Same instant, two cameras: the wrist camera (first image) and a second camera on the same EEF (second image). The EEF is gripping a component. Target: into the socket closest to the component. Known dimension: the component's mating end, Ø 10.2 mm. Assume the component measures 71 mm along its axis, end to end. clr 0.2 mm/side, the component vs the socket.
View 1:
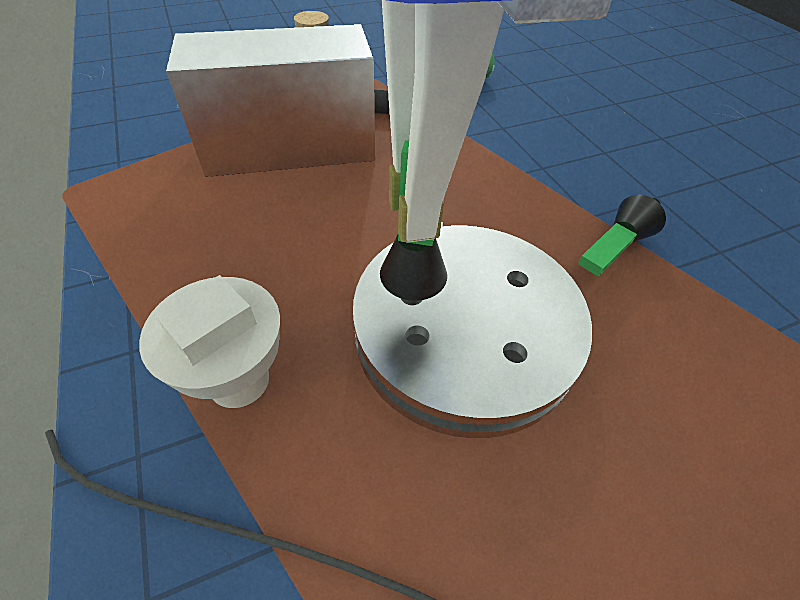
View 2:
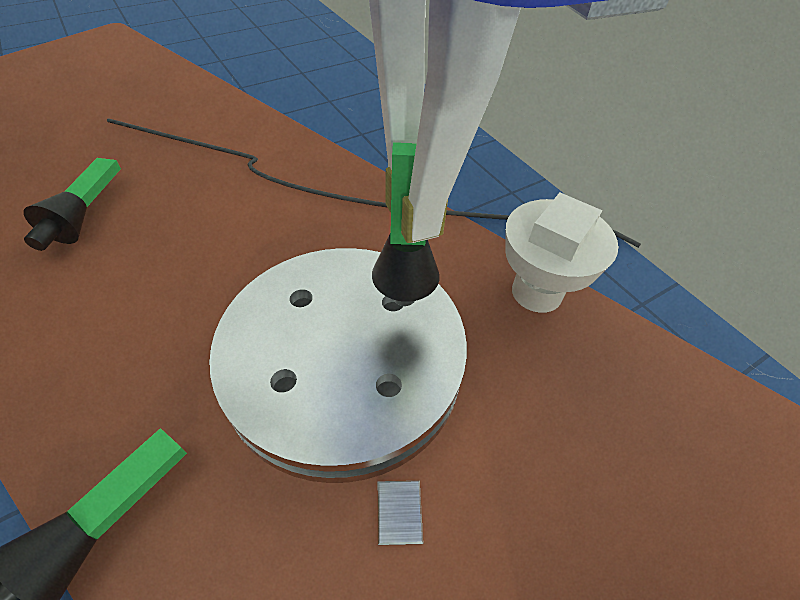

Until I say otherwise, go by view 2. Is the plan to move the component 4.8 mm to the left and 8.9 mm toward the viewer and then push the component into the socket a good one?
Not yet. That move goes the wrong way. Shift the component 4.8 mm to the left and 8.9 mm away from the viewer. Then push it straight in.
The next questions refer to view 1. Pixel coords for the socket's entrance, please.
x=417, y=335
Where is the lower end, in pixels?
x=411, y=296
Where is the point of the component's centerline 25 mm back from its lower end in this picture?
x=415, y=255
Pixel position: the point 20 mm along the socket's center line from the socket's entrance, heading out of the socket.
x=420, y=307
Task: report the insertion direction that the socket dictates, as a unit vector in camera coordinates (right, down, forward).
[-0.03, 0.62, 0.79]
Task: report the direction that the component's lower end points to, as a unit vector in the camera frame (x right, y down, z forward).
[-0.03, 0.62, 0.79]
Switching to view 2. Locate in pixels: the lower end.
x=404, y=297
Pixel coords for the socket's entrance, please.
x=393, y=302
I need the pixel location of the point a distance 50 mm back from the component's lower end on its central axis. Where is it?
x=410, y=204
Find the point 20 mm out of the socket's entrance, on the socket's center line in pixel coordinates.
x=394, y=273
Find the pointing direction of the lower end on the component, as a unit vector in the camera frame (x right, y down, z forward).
[-0.03, 0.62, 0.79]
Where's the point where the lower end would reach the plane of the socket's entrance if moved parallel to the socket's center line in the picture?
x=403, y=318
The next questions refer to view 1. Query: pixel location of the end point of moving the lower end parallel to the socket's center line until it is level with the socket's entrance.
x=410, y=317
